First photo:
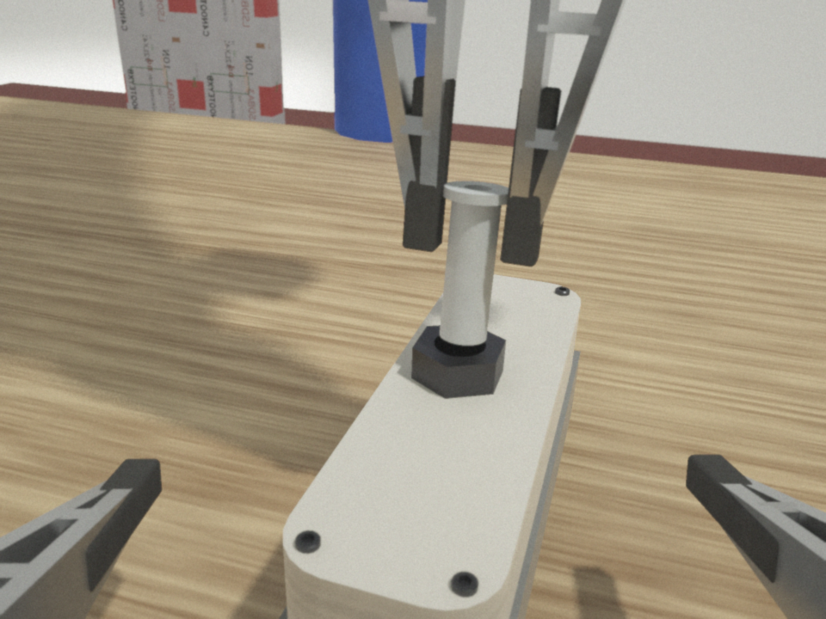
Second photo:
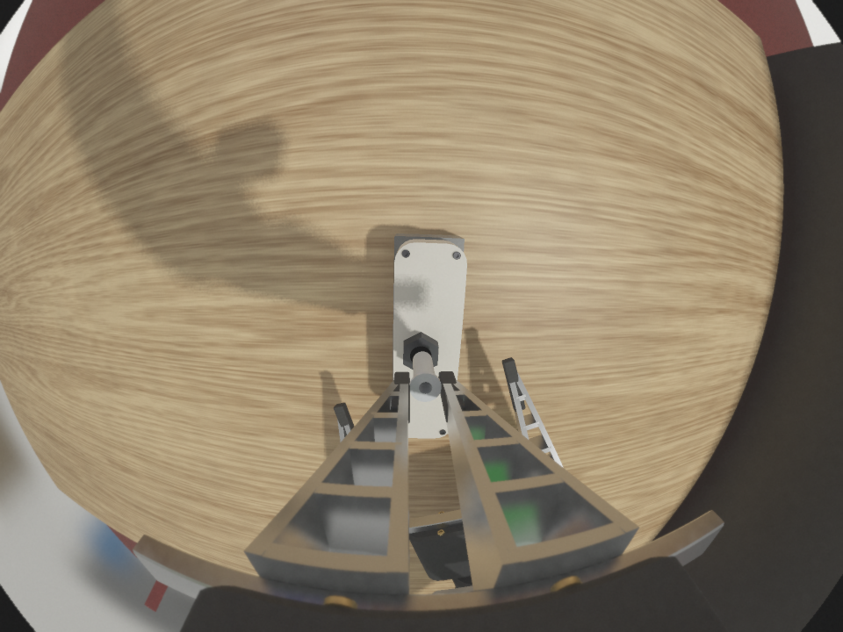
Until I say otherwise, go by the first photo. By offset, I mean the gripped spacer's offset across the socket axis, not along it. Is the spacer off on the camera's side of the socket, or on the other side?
the camera's side
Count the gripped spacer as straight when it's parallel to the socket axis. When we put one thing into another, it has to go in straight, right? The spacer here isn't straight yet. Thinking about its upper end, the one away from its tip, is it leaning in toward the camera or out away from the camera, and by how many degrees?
Out away from the camera, 6 degrees.
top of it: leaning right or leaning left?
right
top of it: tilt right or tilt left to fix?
left
